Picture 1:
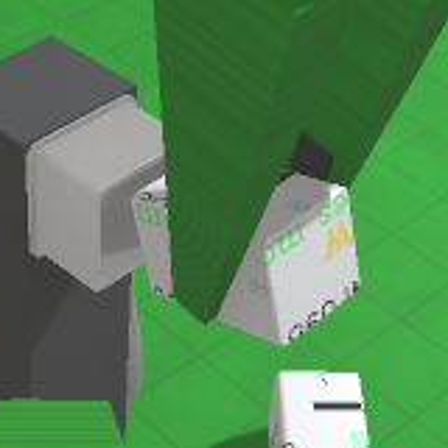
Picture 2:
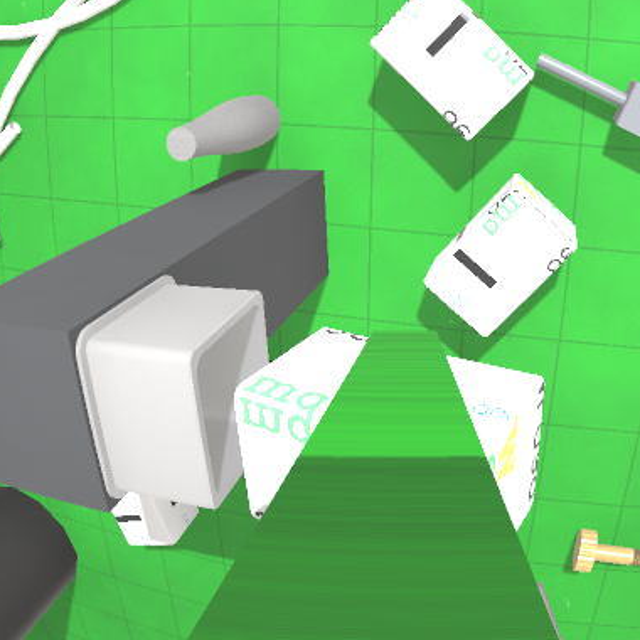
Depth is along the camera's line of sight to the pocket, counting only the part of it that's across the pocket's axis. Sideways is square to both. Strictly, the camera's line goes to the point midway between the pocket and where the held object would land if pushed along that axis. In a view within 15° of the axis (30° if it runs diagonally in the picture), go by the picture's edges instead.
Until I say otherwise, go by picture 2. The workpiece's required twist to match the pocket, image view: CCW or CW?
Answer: CW
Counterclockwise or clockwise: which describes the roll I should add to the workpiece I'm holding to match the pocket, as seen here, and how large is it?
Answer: Clockwise, 2°.
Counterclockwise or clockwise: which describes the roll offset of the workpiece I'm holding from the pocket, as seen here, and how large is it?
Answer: Counterclockwise, 2°.
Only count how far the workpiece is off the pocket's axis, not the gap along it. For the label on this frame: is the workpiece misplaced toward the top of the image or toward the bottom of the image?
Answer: Bottom
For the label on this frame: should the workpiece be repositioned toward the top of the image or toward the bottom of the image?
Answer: Top
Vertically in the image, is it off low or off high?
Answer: Low
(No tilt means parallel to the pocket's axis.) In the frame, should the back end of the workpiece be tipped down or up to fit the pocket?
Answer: up
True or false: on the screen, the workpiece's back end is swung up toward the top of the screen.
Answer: False
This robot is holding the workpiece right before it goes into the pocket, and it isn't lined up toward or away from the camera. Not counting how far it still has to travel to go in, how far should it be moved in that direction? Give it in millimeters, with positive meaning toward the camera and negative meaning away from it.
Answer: -6.0 mm
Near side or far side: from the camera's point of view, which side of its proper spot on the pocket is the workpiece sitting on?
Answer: Near side
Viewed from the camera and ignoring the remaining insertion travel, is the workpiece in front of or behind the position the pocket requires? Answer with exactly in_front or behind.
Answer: in_front
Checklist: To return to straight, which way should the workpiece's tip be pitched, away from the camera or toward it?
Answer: The tip should be pitched 13° toward the camera.
